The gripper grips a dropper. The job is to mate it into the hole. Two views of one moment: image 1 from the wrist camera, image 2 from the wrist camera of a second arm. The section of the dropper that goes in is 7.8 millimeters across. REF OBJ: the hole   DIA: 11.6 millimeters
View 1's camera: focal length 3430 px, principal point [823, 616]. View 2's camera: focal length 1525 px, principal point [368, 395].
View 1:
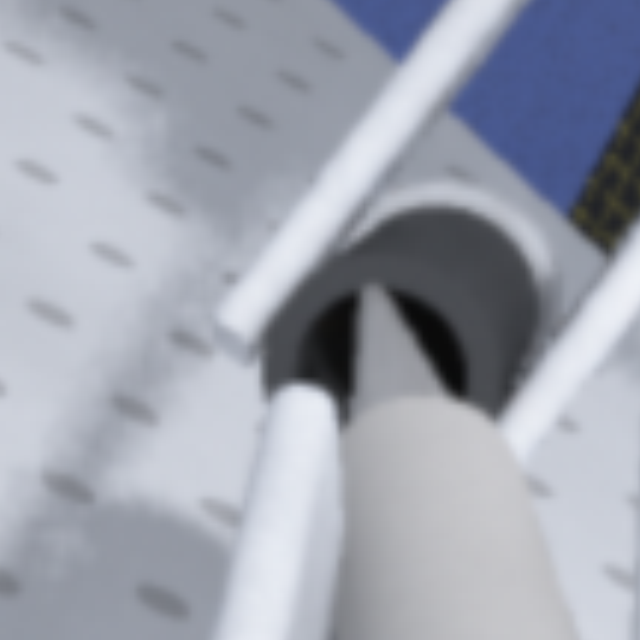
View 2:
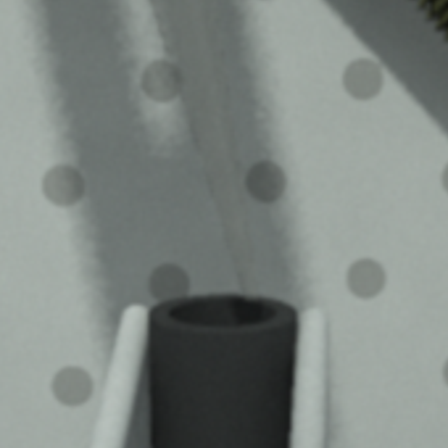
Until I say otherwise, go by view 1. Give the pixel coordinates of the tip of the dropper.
[372, 296]
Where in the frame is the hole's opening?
[381, 374]
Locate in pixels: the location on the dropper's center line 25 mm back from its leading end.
[399, 404]
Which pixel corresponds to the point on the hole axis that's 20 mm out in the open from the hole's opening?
[347, 415]
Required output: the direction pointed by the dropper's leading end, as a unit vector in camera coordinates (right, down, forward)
[-0.18, -0.34, 0.92]
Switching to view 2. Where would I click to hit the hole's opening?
[222, 312]
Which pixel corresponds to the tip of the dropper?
[252, 297]
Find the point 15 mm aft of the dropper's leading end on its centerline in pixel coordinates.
[219, 156]
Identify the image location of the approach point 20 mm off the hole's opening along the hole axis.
[220, 125]
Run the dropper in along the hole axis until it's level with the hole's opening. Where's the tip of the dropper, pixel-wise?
[252, 323]
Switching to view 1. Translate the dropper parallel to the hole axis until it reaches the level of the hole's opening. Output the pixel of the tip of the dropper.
[377, 292]
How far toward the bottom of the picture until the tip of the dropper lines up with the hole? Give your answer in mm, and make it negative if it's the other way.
5.5
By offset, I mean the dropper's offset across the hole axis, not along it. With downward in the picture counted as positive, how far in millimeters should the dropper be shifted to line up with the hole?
+5.5 mm
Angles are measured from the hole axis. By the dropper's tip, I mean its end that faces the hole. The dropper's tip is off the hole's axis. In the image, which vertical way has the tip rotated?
Up
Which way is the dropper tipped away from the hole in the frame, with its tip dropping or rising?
rising
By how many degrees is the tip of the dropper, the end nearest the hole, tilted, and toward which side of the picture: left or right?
9° to the left
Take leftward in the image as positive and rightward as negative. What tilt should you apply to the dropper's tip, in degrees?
-9°
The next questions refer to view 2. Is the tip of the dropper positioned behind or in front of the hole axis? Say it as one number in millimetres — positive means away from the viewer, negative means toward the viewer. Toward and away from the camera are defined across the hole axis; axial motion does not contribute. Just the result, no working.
-4.5
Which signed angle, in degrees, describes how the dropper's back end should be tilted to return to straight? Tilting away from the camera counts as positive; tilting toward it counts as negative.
-2°
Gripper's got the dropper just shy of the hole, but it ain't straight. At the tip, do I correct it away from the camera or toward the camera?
Away
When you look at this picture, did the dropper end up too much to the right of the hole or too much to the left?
right
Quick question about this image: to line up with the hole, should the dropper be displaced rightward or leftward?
It should be displaced leftward.
